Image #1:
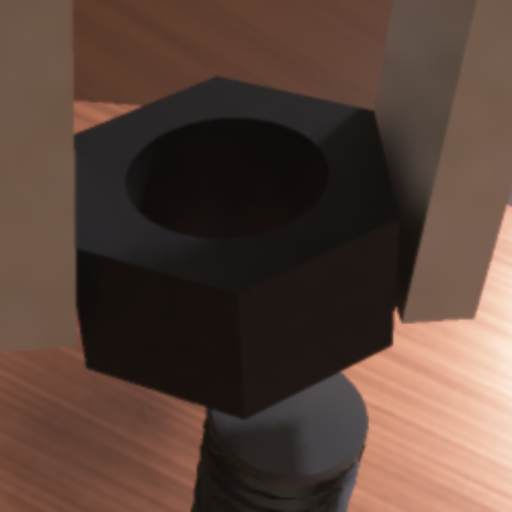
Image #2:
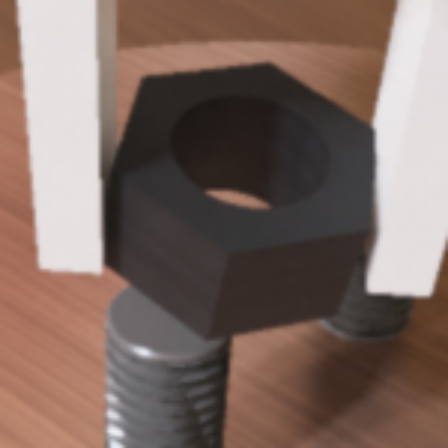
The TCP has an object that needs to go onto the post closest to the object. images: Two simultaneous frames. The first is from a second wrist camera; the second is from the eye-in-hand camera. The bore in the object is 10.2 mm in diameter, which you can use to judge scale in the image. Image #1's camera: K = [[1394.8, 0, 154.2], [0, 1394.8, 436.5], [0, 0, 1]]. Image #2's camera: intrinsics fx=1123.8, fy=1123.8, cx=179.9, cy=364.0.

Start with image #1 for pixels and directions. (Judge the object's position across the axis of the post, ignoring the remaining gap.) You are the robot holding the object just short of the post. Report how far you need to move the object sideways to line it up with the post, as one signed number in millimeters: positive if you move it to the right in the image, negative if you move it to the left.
+4.1 mm
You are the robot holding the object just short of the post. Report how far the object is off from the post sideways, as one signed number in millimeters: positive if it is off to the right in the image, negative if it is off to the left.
-4.1 mm
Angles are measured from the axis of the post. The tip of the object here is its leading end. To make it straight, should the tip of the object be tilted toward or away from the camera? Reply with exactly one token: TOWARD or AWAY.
AWAY
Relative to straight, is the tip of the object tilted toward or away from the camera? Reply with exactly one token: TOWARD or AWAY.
TOWARD
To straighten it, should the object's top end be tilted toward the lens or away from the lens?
Toward the lens, 7 degrees.
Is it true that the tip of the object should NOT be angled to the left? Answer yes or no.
no
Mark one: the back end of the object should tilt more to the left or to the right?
right
